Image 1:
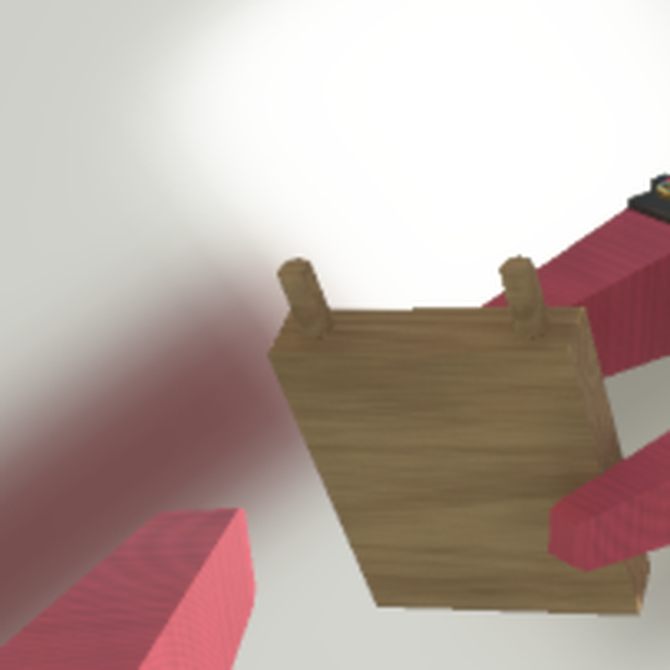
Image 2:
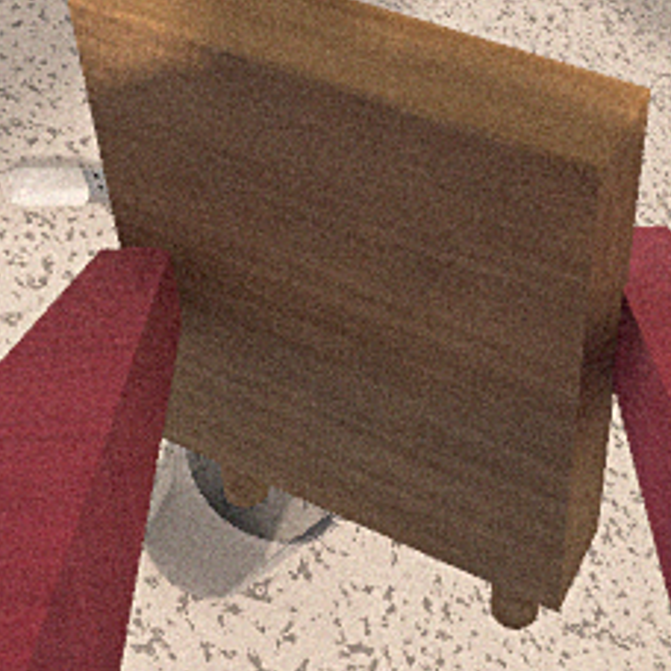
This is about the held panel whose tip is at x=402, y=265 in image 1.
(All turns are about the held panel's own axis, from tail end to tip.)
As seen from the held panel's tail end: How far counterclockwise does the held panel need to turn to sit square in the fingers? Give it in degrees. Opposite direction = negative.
30
